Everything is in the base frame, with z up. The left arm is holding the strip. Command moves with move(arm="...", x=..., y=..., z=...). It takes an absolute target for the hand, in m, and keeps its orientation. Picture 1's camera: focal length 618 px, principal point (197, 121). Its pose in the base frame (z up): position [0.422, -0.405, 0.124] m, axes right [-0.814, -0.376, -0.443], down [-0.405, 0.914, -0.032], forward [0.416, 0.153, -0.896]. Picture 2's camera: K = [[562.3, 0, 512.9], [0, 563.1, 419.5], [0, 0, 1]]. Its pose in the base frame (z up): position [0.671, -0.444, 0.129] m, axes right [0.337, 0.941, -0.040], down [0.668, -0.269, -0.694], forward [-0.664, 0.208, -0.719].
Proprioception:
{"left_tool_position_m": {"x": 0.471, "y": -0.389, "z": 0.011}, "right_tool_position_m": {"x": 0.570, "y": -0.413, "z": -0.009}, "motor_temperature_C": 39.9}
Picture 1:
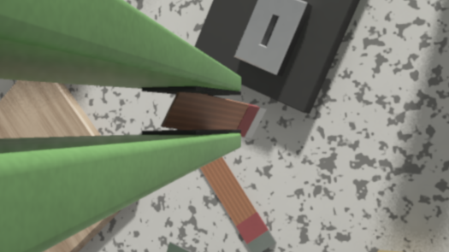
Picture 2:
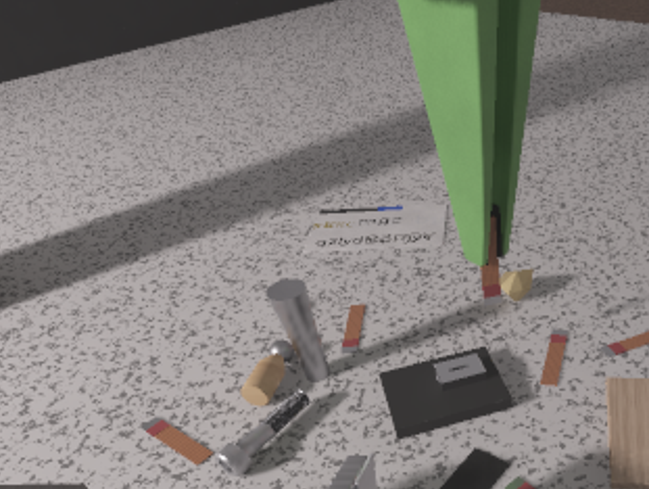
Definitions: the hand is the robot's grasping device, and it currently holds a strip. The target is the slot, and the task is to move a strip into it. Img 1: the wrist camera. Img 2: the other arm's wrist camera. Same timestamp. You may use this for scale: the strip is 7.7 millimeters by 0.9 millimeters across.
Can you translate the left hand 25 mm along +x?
move(arm="left", x=0.496, y=-0.389, z=0.011)
